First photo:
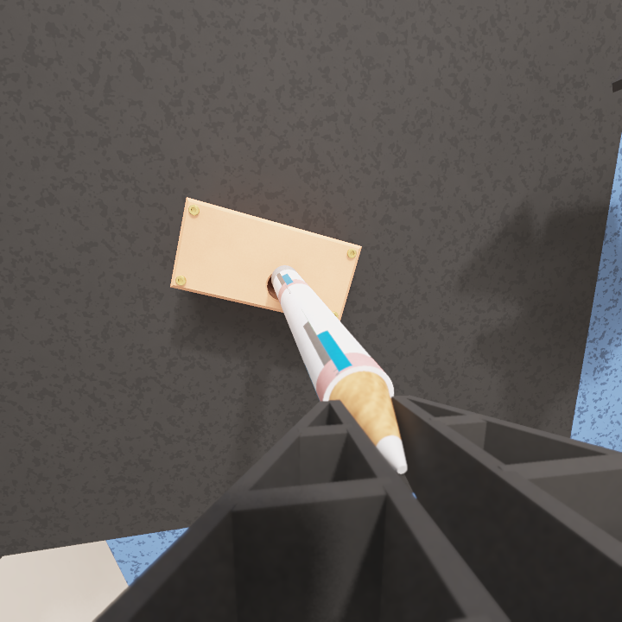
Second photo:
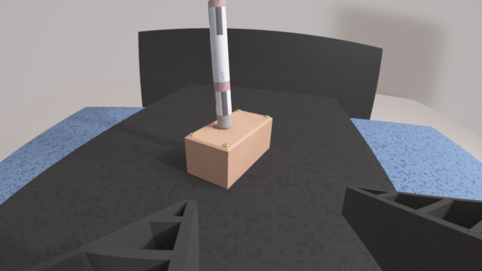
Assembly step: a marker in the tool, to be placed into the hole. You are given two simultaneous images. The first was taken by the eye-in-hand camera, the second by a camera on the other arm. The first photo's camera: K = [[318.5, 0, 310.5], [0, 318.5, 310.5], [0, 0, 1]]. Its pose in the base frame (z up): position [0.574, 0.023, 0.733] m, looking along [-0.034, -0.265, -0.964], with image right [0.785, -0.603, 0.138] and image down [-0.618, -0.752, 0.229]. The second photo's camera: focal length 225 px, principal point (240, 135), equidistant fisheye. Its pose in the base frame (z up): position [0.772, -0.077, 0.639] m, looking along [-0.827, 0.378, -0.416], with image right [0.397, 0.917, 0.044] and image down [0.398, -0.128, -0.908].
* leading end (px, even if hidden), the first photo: (284, 278)
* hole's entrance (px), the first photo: (281, 286)
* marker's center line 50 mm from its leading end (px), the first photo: (299, 302)
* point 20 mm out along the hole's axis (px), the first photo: (283, 292)
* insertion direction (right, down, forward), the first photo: [-0.14, -0.23, 0.96]
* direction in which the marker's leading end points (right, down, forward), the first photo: [-0.20, -0.30, 0.93]
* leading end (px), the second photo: (225, 125)
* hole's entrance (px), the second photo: (221, 126)
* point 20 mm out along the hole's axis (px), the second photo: (221, 108)
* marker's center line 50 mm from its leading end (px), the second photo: (221, 78)
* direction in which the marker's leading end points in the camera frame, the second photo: [0.04, 0.89, 0.46]
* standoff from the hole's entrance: 2 mm
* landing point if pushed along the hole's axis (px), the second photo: (225, 127)
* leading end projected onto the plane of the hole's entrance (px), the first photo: (284, 278)

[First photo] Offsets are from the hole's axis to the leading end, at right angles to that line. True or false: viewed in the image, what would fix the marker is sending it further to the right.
False

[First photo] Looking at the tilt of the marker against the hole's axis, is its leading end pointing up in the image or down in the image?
up

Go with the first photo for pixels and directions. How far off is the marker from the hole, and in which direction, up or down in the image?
5 mm up

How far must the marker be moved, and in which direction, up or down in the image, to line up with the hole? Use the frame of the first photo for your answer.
5 mm down

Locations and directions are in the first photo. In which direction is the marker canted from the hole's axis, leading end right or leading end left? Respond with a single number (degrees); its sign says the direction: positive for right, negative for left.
-4

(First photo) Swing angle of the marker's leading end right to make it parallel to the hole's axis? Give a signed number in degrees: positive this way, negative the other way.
4
